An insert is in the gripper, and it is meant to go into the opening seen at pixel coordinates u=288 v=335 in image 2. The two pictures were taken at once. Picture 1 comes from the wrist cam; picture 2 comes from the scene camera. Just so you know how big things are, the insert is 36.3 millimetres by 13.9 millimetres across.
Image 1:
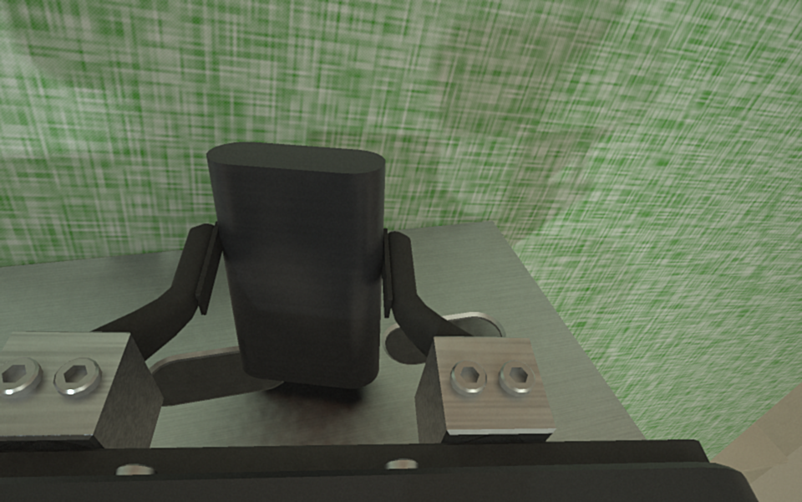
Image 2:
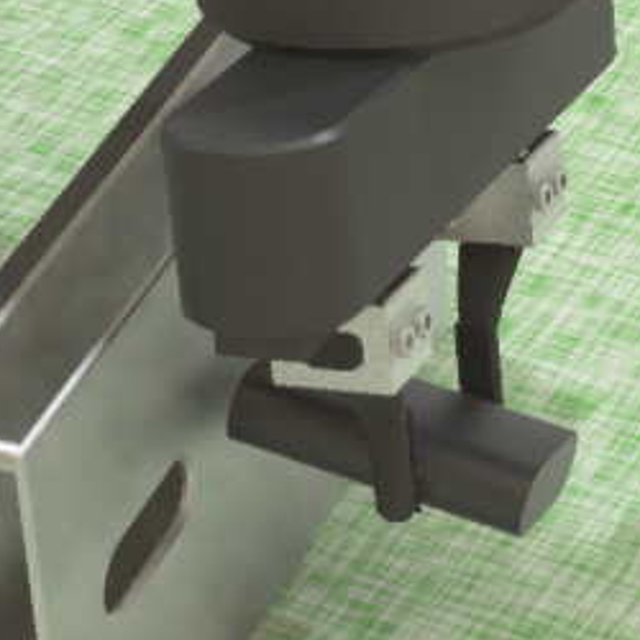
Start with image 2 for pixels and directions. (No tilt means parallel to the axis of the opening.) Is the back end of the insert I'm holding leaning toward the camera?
No.
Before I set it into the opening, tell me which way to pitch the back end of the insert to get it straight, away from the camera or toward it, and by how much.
Toward the camera by 5.8°
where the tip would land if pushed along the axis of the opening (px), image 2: (238, 381)
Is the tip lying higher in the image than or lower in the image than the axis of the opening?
lower
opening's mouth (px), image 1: (219, 371)
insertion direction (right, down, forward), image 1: [-0.08, 0.77, 0.63]
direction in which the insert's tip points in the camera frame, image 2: [-0.93, -0.32, 0.17]
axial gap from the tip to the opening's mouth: 5 mm
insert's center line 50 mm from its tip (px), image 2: (515, 472)
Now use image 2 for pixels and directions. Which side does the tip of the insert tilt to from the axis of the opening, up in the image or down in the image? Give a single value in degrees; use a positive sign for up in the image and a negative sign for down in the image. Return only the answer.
6.8
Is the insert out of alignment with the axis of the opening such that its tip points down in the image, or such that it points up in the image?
up
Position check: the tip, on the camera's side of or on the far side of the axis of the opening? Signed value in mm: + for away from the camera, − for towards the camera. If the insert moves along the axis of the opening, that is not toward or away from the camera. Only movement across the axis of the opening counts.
-22
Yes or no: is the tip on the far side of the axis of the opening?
no
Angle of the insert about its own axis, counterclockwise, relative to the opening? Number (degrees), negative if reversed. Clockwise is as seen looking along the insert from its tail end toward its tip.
-21.6
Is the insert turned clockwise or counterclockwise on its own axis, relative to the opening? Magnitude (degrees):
clockwise, 21.6°
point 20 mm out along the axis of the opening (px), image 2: (386, 355)
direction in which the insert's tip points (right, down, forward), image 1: [-0.04, 0.86, 0.51]
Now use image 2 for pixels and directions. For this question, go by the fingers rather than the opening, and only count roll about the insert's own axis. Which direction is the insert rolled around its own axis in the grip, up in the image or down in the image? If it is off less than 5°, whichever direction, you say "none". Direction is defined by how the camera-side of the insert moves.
up
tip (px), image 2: (261, 386)
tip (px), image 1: (310, 363)
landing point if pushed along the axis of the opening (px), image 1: (311, 374)
